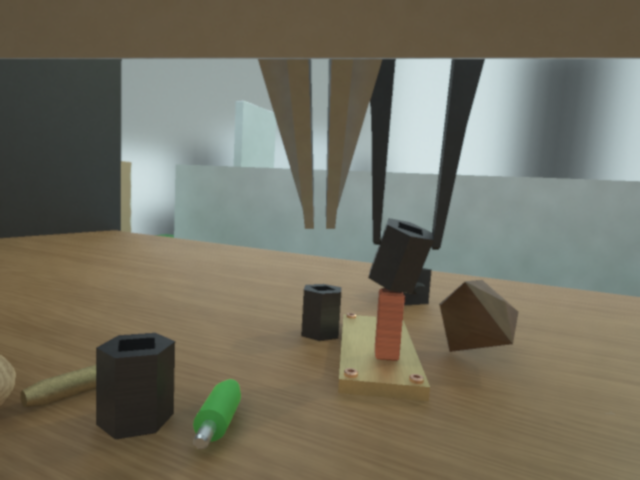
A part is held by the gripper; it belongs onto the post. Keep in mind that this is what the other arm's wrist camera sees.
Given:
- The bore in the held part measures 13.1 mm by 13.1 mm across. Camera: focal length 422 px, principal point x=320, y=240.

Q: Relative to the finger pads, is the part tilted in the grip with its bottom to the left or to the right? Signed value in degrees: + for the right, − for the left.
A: -14
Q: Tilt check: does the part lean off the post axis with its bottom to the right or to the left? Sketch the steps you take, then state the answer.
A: Bottom at x=390, y=281
30 mm back along its center line: x=409, y=230
If it were straight, that would be at x=394, y=225
The difference has a component of 15.2 px to the right
At about 1.94 px/mm, that's 15.2 / 1.94 = 7.8 mm
Its top leans asin(7.8 / 30) = 15° that way, so its bottom points to the left
Answer: Left
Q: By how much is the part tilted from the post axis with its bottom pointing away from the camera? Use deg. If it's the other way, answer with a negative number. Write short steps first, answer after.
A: If it were straight, the part would be seen about 79° from end-on
It's seen about 69° from end-on
Its top leans 79 - 69 = 10° nearer to the camera, so its bottom points further from the camera
Answer: +10
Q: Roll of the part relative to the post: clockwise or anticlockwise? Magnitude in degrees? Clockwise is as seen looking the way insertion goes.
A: Clockwise, 5 degrees
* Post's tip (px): x=391, y=290
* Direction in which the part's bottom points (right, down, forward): [-0.28, 0.90, 0.33]
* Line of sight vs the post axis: 77 degrees
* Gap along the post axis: 4.4 mm
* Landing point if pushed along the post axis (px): x=389, y=289
